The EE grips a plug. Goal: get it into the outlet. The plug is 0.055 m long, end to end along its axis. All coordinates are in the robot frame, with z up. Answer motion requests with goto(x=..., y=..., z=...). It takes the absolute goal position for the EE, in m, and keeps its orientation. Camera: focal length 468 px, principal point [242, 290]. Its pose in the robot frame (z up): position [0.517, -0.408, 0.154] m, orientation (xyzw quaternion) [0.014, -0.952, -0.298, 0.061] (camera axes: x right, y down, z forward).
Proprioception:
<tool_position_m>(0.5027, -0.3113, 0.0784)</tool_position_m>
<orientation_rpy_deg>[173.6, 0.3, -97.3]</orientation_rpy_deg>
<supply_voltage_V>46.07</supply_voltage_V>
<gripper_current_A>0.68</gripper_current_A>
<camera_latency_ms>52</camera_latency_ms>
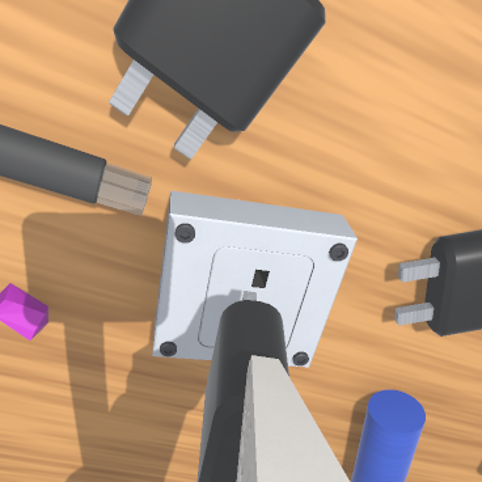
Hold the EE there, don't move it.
goto(x=0.5027, y=-0.3113, z=0.0784)
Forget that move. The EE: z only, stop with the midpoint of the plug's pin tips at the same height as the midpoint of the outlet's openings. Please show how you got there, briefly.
Now at (0.5027, -0.3113, 0.0784)
Move by (0.0000, 0.0000, -0.0143)
x: 0.5027 + 0.0000 = 0.5027
y: -0.3113 + 0.0000 = -0.3113
z: 0.0784 - 0.0143 = 0.0641
So: goto(x=0.5027, y=-0.3113, z=0.0641)
